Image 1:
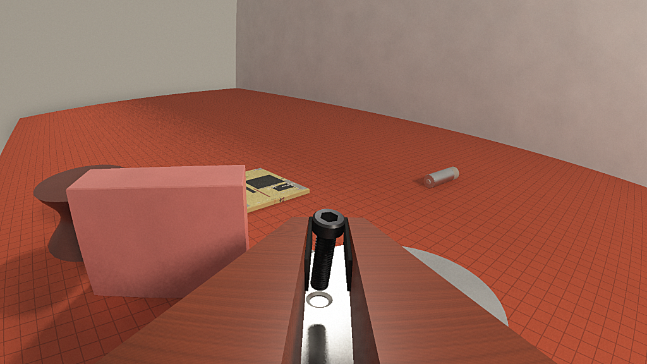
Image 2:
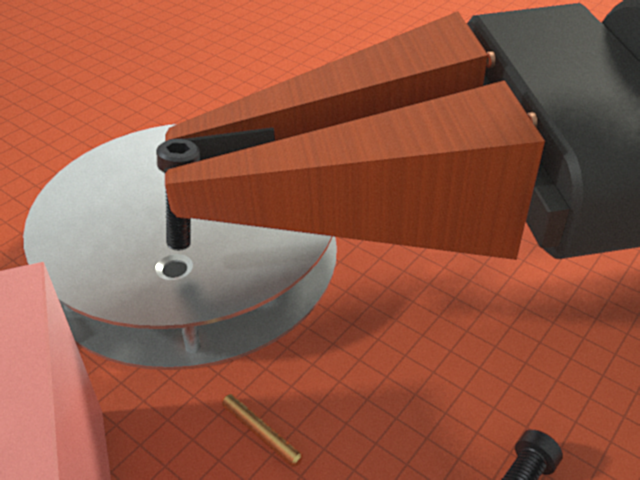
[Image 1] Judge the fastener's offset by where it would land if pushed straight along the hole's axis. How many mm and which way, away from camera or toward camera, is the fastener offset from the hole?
2.9 mm toward the camera.
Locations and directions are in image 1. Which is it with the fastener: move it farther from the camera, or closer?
Move it farther from the camera, 2.9 mm.
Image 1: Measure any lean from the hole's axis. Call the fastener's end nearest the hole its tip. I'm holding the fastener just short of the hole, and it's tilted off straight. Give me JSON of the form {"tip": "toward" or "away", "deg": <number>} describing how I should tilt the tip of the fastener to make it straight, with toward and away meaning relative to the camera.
{"tip": "toward", "deg": 8}
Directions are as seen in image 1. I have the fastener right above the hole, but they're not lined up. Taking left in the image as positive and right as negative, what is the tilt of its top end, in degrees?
-4°
